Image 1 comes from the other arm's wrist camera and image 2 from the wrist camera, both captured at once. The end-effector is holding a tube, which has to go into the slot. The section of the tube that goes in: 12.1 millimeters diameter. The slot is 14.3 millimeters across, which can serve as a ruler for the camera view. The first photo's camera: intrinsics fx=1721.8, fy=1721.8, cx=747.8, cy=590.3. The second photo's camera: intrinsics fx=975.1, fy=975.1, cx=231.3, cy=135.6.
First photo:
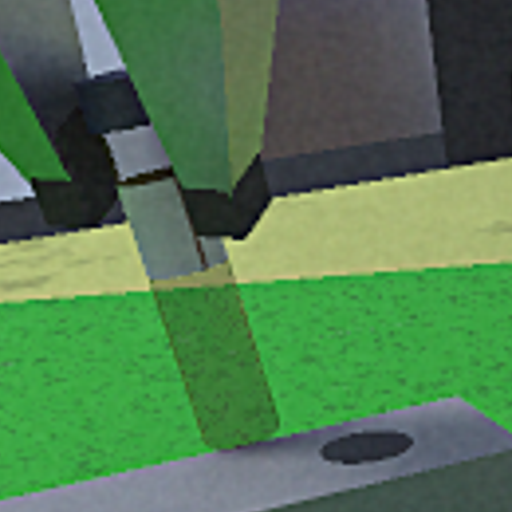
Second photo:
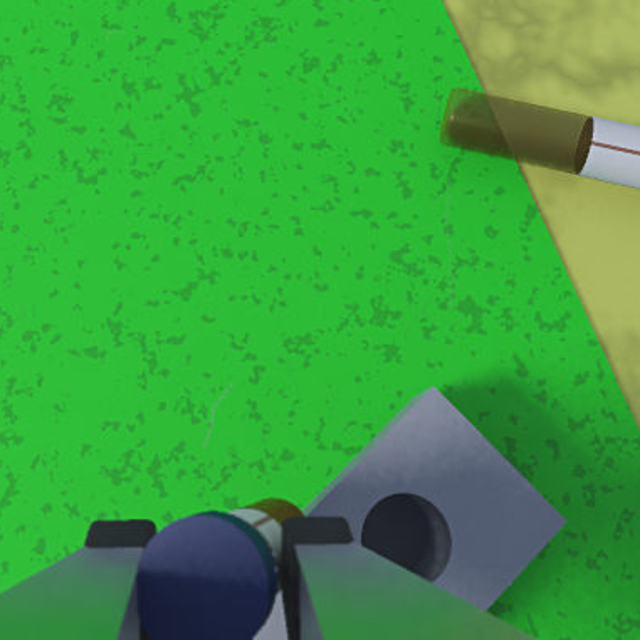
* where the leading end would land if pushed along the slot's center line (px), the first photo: (244, 442)
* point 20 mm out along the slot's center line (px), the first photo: (347, 322)
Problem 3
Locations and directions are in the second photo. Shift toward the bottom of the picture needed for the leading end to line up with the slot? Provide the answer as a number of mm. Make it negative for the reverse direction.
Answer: 0.4
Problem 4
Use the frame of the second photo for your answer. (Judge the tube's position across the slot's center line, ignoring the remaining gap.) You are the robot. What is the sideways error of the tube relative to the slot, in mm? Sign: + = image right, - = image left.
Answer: -21.0 mm
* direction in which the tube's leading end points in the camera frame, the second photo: [0.18, 0.29, 0.94]
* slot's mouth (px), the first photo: (366, 447)
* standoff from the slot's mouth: 0.9 mm
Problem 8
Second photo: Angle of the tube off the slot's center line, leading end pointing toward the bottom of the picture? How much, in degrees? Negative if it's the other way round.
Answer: -1
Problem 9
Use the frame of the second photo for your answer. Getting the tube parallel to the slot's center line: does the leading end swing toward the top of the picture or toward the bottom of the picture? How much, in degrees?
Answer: down, 1°
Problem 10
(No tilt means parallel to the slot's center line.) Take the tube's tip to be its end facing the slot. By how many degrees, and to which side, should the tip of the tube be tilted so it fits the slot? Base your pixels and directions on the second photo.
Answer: 7° to the left
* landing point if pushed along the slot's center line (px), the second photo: (274, 536)
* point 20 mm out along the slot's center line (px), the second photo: (422, 550)
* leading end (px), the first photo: (243, 437)
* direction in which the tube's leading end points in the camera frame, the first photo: [0.18, 0.89, 0.43]
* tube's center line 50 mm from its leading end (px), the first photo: (139, 119)
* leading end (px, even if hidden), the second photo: (274, 537)
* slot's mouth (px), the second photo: (406, 540)
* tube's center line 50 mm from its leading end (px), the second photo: (213, 580)
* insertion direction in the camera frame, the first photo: [0.05, 0.90, 0.43]
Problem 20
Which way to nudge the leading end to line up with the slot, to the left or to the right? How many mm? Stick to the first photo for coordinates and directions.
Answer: right, 18.2 mm
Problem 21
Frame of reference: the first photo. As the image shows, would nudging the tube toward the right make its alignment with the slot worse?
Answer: No
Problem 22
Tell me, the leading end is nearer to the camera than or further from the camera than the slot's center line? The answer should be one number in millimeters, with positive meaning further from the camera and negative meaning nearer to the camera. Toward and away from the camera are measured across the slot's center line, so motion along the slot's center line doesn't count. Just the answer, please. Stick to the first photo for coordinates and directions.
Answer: 10.4
